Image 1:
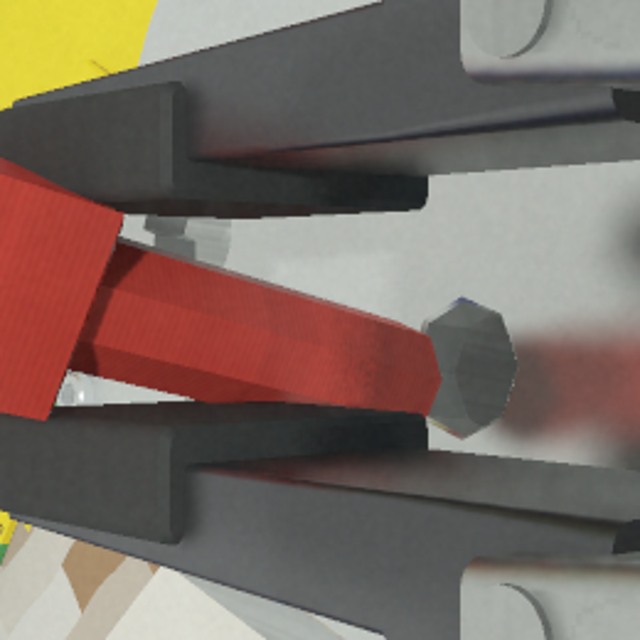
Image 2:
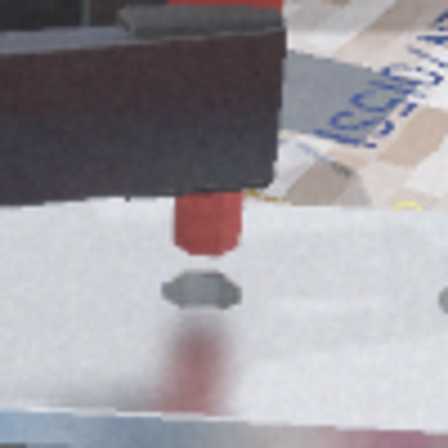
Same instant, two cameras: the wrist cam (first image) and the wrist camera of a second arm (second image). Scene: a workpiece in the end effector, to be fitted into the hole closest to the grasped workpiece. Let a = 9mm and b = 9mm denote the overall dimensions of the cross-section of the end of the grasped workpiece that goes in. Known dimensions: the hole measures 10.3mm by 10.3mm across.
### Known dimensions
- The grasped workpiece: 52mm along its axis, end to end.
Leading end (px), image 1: x=393, y=382
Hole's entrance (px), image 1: x=461, y=367
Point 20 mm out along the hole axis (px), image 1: x=283, y=352
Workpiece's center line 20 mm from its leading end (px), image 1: x=212, y=333
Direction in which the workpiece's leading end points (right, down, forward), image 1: [0.72, 0.23, 0.65]
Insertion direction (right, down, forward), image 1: [0.76, 0.10, 0.64]
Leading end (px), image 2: x=205, y=236
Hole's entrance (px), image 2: x=202, y=291
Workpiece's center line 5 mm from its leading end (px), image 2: x=208, y=205
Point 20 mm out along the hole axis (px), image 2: x=211, y=157
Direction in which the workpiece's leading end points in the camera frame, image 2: [0.00, 0.73, 0.69]
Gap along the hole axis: 8 mm
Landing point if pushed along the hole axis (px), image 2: x=202, y=284
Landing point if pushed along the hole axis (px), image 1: x=456, y=386

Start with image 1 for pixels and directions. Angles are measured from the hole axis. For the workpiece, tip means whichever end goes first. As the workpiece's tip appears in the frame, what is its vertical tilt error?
Tip tilted down

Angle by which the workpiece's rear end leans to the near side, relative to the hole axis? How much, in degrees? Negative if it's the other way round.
2.2

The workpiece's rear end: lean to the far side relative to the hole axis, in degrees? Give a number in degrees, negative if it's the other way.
-2.2

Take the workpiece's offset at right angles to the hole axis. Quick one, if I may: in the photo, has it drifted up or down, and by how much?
Down, 2 mm

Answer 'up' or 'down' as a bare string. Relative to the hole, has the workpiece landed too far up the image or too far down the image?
down
